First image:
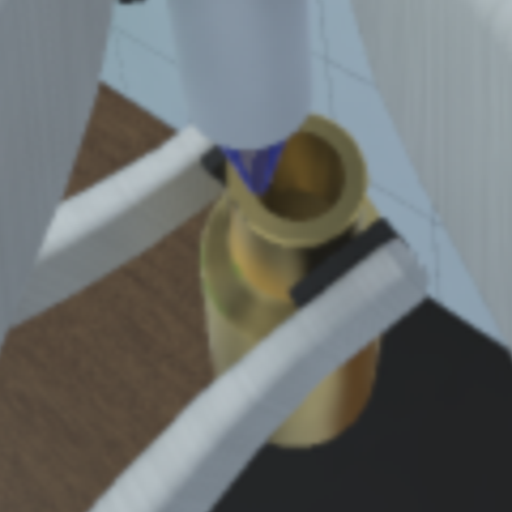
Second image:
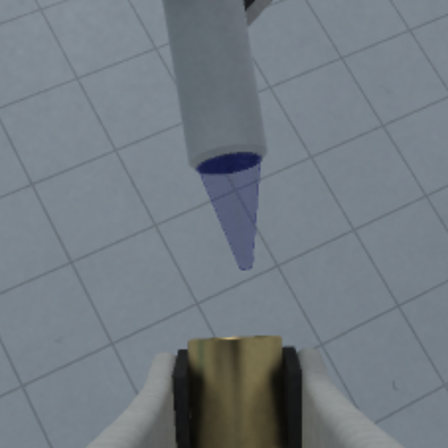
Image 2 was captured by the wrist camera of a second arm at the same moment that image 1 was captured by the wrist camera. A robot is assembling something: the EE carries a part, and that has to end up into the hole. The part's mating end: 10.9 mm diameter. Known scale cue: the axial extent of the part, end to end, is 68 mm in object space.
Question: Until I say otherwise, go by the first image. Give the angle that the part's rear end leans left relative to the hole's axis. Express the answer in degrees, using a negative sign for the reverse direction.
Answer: 2

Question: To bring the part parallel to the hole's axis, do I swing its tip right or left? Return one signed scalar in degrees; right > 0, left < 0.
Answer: -2

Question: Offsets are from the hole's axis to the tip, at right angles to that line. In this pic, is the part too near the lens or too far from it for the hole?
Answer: Too near

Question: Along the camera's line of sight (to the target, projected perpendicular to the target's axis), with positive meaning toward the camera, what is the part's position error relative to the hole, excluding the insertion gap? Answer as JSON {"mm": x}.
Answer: {"mm": 6}

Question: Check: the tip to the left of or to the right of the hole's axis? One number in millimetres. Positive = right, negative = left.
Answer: -5

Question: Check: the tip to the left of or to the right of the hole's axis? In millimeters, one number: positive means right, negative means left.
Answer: -5

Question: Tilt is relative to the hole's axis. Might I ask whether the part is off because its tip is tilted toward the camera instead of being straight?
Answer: Yes

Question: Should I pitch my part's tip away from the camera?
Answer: Yes.
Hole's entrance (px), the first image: (297, 175)
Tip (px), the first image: (257, 185)
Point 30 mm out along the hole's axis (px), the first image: (300, 57)
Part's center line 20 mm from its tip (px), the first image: (247, 85)
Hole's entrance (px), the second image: (234, 337)
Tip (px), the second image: (246, 268)
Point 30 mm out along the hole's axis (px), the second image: (227, 170)
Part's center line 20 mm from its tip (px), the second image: (227, 152)
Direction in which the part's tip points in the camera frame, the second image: [0.16, 0.99, -0.02]
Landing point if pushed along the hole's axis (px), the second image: (249, 336)
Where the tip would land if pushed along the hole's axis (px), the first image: (258, 224)
